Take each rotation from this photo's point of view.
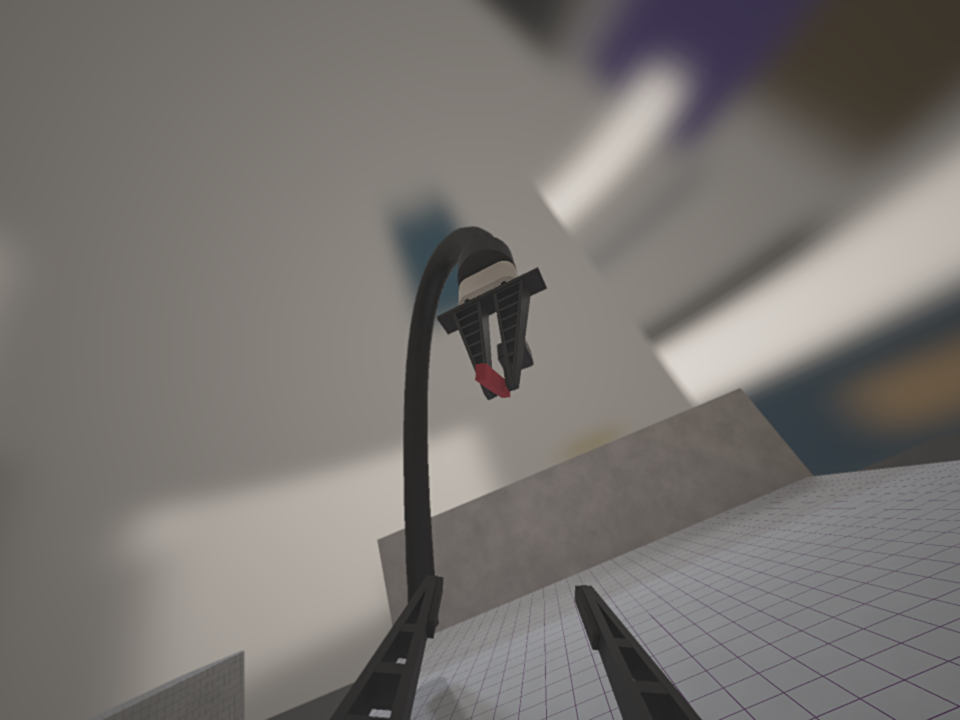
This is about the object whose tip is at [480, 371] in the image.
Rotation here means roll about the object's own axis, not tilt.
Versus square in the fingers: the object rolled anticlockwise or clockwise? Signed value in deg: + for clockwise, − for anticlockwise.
17.3
